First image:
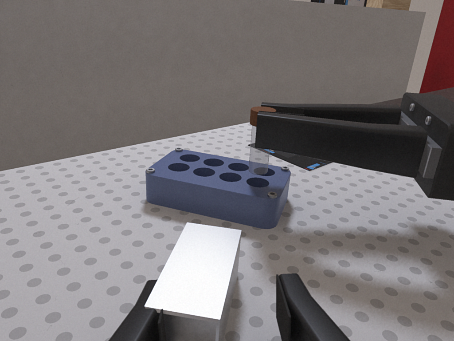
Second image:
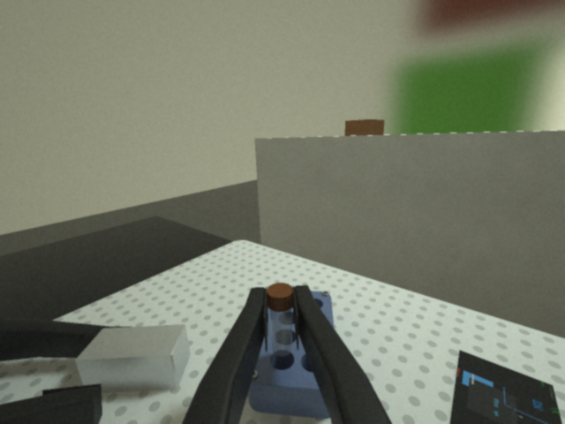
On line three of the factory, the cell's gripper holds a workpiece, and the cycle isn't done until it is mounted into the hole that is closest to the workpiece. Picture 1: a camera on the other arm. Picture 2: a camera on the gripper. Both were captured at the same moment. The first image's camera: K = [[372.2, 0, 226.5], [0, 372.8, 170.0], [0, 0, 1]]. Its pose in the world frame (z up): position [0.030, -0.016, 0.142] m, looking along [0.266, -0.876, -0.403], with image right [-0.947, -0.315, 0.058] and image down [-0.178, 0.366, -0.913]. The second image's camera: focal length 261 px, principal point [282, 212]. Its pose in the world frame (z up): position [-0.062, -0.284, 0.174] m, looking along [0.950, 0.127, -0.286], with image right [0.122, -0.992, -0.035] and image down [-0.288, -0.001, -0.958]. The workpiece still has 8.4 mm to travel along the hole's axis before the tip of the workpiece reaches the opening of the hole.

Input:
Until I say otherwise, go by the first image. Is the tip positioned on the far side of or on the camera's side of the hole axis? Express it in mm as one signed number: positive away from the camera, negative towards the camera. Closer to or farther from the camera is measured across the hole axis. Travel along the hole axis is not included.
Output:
0.4
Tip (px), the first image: [257, 171]
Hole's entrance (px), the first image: [257, 182]
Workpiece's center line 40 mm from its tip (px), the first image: [262, 118]
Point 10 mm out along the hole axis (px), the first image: [259, 169]
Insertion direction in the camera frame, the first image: [-0.06, 0.91, 0.40]
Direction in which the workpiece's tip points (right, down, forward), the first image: [-0.05, 0.92, 0.40]
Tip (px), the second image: [282, 348]
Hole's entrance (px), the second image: [282, 359]
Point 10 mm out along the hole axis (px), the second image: [281, 347]
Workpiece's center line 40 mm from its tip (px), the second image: [280, 298]
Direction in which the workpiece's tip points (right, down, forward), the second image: [0.03, 0.96, 0.28]
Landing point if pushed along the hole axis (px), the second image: [282, 358]
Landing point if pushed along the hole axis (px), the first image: [256, 182]
